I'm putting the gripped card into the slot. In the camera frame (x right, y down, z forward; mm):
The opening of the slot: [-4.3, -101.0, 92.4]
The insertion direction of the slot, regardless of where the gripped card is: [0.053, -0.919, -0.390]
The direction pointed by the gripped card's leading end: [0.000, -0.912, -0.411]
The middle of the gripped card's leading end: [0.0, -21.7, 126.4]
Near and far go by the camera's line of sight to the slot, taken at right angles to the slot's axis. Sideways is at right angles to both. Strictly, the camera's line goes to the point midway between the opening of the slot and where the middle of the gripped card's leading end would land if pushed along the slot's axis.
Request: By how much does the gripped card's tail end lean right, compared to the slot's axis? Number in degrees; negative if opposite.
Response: +3
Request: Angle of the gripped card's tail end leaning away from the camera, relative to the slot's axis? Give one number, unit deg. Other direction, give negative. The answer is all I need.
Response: +1
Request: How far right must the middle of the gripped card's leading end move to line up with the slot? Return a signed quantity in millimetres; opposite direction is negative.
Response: -8.9
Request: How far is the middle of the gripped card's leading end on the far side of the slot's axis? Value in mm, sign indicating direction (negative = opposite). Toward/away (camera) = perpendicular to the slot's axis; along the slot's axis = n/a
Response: +0.1
